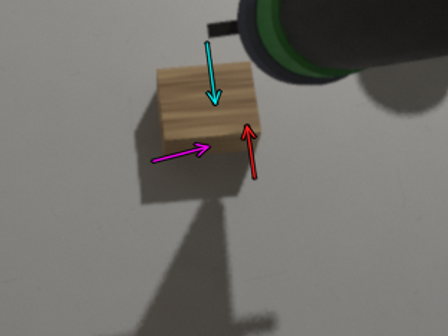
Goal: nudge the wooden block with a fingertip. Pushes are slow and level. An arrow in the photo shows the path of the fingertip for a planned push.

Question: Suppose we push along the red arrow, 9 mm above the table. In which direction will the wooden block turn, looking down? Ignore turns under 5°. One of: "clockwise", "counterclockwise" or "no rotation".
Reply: counterclockwise
